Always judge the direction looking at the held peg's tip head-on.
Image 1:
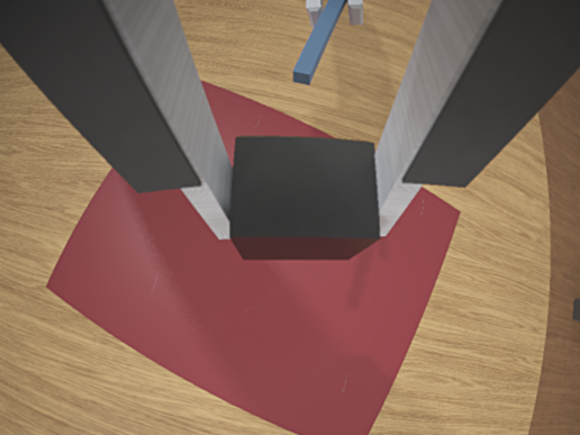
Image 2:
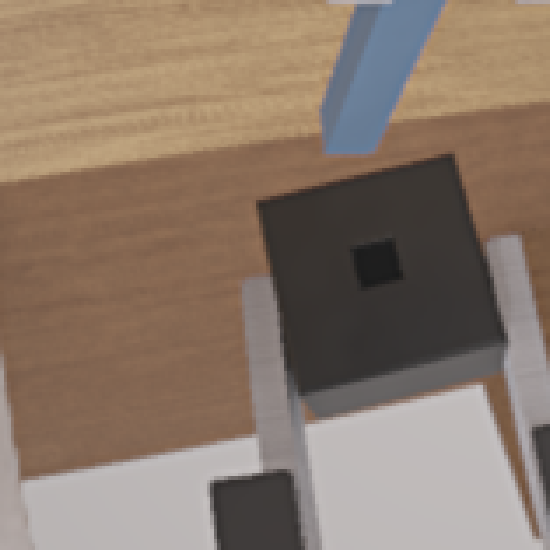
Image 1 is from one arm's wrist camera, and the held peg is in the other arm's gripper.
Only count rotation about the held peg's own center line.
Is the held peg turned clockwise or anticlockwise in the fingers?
clockwise
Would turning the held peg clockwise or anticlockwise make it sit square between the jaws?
anticlockwise
